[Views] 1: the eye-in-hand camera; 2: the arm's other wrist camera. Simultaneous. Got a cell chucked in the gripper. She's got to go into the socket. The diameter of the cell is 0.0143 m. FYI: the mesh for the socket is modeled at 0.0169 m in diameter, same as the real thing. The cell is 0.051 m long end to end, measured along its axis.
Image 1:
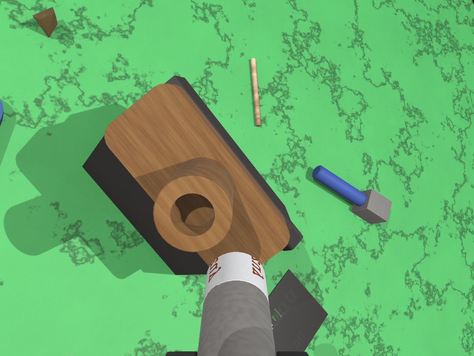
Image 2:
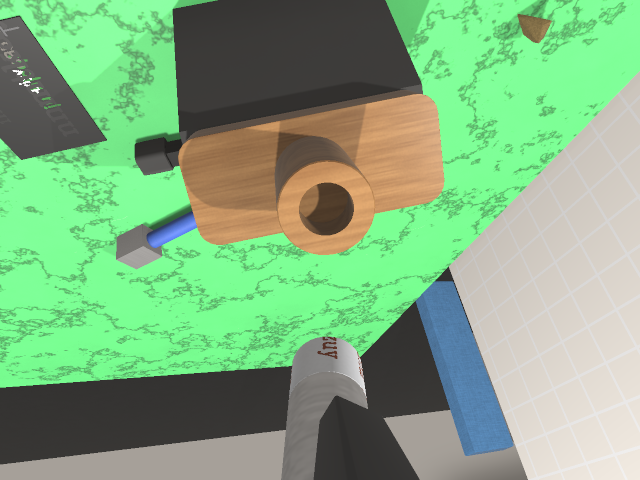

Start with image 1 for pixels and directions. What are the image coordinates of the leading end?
(235, 277)

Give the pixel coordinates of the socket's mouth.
(192, 215)

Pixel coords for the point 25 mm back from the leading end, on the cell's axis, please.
(236, 347)

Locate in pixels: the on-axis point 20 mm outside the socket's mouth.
(186, 232)

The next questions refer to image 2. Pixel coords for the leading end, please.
(326, 366)

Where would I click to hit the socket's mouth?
(326, 209)

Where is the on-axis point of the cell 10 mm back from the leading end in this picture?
(327, 395)

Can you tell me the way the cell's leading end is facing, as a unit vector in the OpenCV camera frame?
[0.00, -0.31, 0.95]

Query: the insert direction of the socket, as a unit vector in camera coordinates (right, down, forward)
[-0.10, -0.35, 0.93]

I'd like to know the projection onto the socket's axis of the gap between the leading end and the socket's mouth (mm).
58.4 mm

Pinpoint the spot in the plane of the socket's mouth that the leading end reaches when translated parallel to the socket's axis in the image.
(306, 257)

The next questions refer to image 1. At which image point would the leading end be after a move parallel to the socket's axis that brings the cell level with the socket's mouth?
(236, 211)

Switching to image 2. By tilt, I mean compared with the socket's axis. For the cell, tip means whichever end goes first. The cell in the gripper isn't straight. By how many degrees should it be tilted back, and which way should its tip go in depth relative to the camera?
4°, tip toward the camera

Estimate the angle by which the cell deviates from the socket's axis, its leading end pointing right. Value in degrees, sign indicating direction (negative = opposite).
5

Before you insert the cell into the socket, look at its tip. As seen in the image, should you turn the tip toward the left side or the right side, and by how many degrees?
The left side, 5 degrees

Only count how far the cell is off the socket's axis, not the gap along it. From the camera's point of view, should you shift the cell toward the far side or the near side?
The near side

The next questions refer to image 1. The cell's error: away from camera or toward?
Toward the camera.

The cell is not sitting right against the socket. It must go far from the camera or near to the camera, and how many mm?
Far from the camera, by 4.9 mm.
